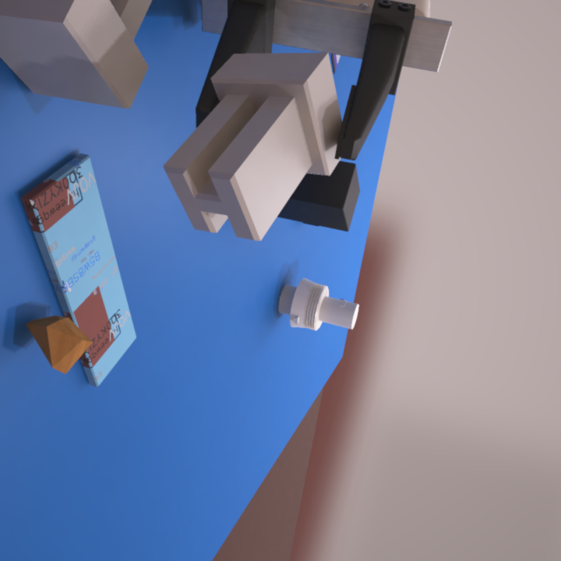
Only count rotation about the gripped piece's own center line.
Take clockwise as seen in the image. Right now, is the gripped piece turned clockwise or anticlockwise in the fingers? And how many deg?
anticlockwise, 19 deg

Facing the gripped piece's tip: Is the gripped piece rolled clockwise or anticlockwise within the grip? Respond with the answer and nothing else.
anticlockwise

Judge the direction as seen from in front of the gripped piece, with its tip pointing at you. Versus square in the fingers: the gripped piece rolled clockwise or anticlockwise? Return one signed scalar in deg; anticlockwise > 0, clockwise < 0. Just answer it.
+19

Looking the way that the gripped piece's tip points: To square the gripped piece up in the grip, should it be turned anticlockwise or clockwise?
anticlockwise
